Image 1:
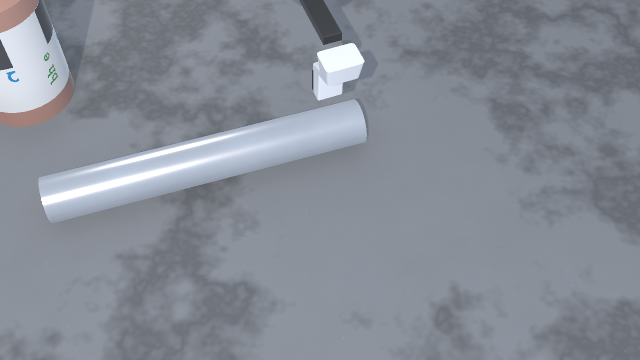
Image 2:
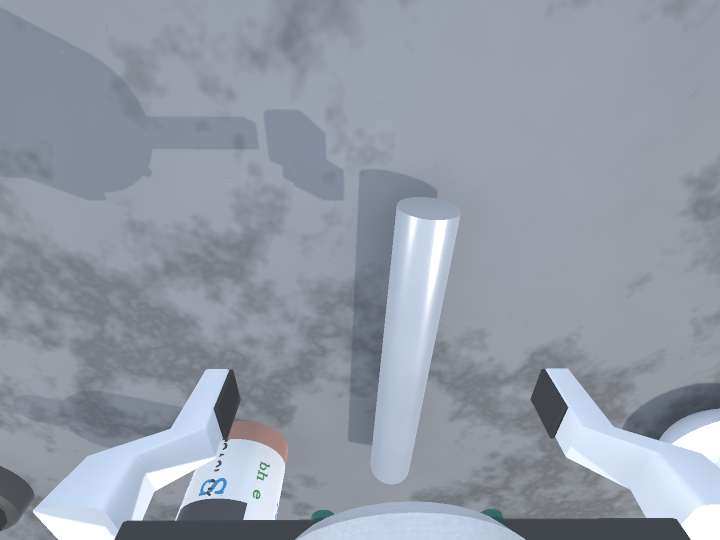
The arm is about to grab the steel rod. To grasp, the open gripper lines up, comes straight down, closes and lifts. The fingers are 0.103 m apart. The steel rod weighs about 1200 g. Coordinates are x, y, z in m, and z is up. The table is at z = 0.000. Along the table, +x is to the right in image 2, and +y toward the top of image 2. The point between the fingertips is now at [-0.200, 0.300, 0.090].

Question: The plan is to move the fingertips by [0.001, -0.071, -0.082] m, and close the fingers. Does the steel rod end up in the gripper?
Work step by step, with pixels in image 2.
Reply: Open fingertips: [295, 361] and [455, 360]
Their height above the table: 0.008 m
Way in: clear.
The fingers overlap it by 0.022 m from their tips.
Width at the pads: 0.030 m
Once gripped, the pads press on it head-on.
Weight: about 1200 g
Center of mass: [404, 367], 0.001 m horizontally from the middle of where it's gripped
The pads can hold that.
Answer: Yes

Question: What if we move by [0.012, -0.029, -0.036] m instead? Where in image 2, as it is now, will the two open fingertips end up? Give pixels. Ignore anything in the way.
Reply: [295, 366] and [512, 366]

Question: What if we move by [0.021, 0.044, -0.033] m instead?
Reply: [299, 227] and [583, 227]
